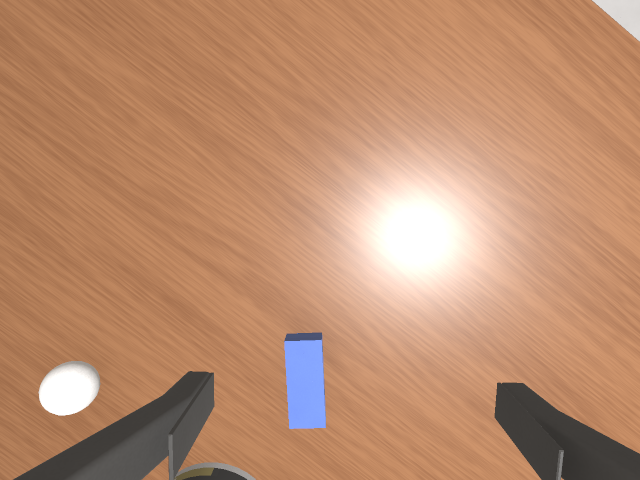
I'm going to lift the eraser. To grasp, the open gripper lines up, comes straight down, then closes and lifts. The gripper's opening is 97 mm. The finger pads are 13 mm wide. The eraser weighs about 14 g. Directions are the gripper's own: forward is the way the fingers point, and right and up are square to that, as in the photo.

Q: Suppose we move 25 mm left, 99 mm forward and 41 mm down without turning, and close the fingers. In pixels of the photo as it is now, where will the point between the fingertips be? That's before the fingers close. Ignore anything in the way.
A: (302, 368)

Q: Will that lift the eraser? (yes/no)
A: yes

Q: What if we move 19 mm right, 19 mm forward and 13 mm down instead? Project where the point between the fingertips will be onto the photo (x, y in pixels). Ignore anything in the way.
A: (397, 401)

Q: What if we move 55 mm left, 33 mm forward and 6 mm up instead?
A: (224, 336)
